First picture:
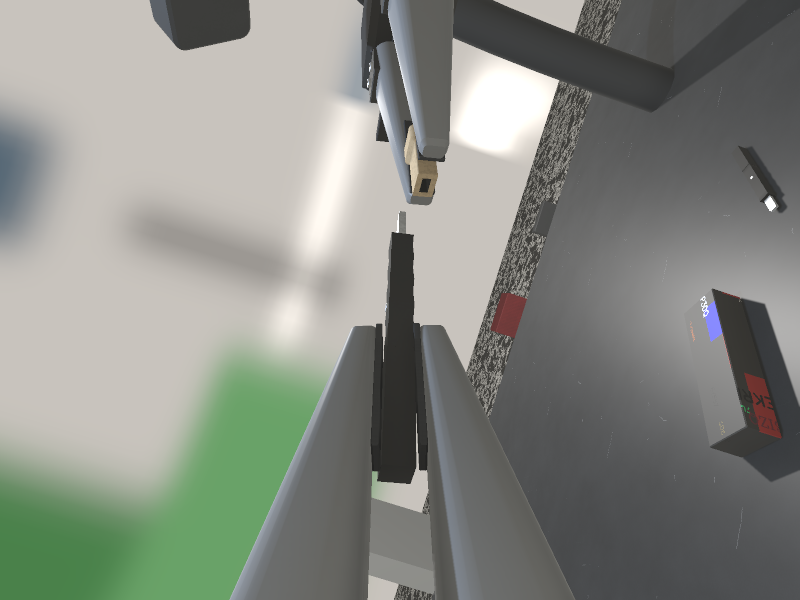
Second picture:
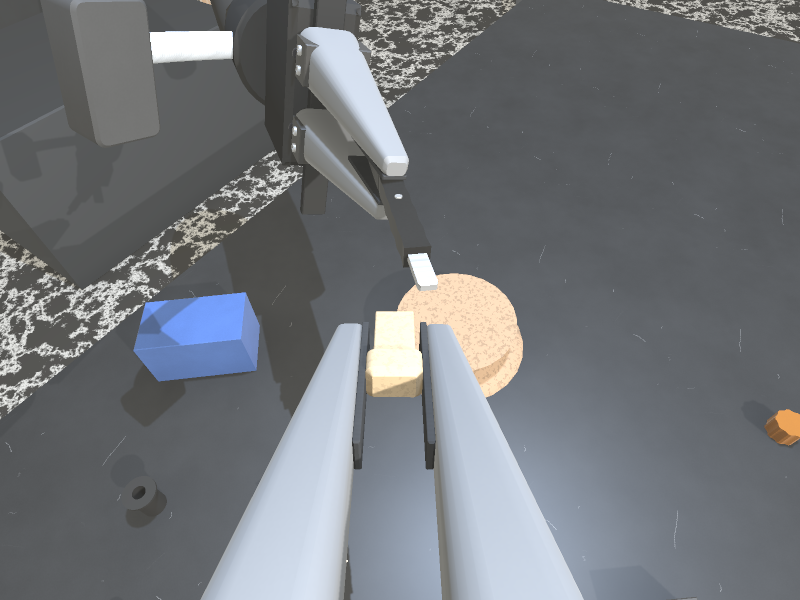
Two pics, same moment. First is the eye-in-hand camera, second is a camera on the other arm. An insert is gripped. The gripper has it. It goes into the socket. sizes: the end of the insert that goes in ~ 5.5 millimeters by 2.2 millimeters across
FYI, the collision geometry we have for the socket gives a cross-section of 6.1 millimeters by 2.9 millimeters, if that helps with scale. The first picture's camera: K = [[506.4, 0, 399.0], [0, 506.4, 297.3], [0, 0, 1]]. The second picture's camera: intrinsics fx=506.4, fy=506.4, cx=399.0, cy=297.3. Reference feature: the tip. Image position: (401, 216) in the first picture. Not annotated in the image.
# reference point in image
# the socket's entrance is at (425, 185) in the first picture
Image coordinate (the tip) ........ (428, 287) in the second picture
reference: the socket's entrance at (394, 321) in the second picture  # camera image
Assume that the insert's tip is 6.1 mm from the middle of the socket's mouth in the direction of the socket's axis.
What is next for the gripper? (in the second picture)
Swing the insert's tail end 11 deg right and 6 deg away from the camera, pivoting on its tip. Move the insert 9.4 mm left and 6.1 mm away from the camera. Then slide it straight in.

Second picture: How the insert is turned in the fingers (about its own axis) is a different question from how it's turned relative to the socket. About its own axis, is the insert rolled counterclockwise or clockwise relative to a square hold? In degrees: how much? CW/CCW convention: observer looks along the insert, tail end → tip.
clockwise, 9 deg
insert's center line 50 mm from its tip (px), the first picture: (399, 328)
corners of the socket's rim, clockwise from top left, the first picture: (422, 178), (431, 179), (427, 192), (418, 192)
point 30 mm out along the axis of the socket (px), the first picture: (433, 257)
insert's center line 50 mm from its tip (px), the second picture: (394, 195)
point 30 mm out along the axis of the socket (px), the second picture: (394, 262)
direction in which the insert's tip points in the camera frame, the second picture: [0.19, 0.64, -0.74]
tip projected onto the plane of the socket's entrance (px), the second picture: (429, 301)
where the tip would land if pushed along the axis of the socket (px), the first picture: (400, 203)
